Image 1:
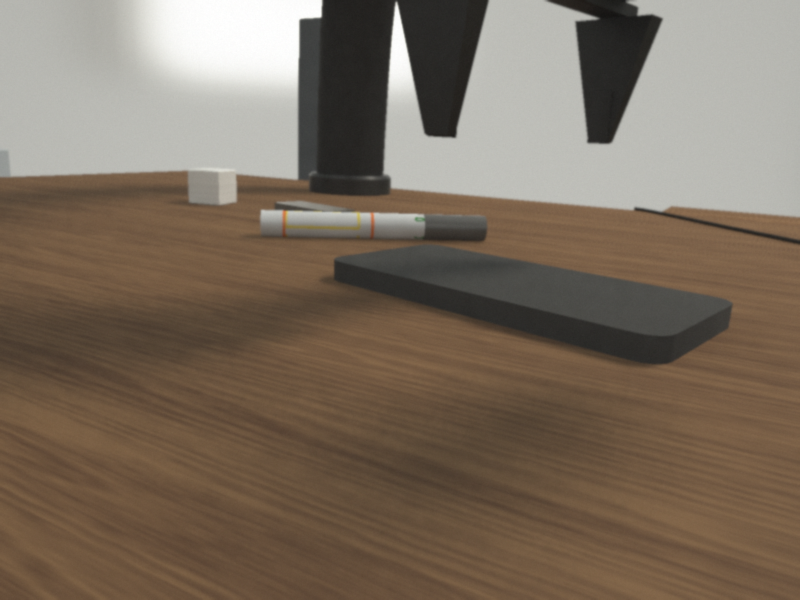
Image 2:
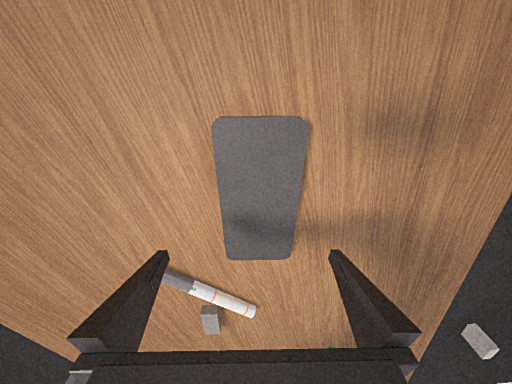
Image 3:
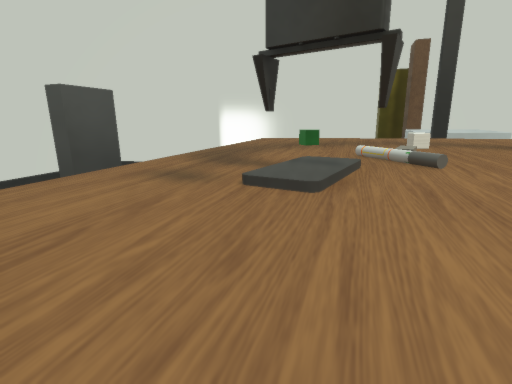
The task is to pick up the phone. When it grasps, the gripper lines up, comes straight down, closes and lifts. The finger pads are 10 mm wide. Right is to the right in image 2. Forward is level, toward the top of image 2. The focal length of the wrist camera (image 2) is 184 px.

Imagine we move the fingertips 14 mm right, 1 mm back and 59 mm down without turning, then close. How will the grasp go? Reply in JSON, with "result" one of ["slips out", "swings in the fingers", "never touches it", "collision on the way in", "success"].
{"result": "success"}
